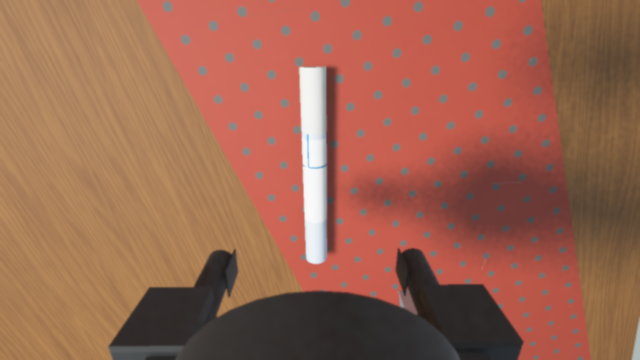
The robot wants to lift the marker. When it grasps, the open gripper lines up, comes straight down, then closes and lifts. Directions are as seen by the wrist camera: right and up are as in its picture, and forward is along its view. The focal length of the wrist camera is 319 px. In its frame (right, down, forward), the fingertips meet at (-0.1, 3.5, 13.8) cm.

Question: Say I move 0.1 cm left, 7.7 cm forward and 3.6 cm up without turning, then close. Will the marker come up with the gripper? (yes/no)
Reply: no
